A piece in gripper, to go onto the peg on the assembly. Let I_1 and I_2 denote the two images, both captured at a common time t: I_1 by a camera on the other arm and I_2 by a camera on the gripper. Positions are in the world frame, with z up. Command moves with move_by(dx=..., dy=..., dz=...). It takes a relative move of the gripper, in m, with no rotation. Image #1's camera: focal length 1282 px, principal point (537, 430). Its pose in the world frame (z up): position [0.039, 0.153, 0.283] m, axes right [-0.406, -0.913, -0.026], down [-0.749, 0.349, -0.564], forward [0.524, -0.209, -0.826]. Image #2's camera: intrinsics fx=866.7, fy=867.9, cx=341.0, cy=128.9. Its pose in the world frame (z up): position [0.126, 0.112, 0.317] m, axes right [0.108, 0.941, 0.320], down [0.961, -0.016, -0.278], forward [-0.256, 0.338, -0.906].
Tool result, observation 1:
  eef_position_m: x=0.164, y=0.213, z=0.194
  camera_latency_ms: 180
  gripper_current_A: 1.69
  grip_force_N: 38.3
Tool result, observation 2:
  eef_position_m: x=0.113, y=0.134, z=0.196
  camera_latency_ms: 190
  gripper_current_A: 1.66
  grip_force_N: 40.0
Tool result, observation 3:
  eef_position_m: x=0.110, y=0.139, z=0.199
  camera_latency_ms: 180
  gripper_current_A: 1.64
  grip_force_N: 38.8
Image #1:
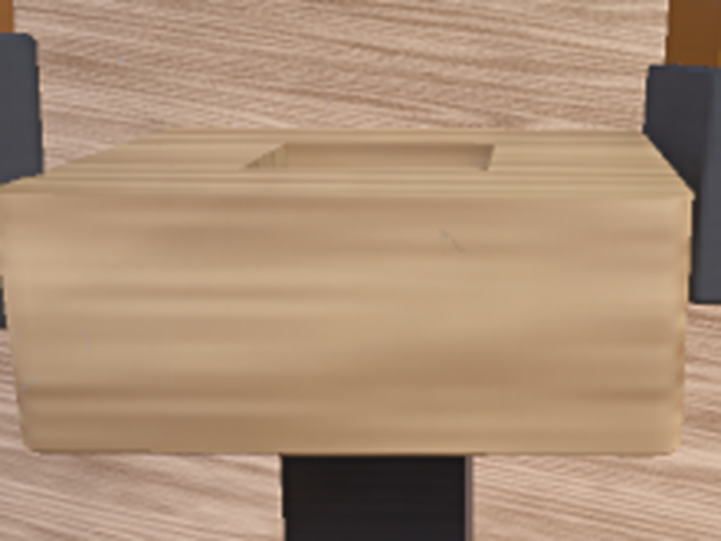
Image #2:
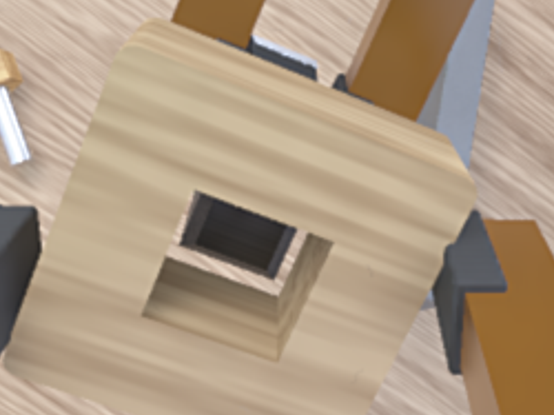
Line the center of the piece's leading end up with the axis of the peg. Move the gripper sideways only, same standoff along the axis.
move_by(dx=0.001, dy=0.000, dz=0.000)
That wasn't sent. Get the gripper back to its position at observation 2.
move_by(dx=0.003, dy=-0.005, dz=-0.003)
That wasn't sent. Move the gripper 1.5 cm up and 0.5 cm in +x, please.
move_by(dx=0.005, dy=0.000, dz=0.015)
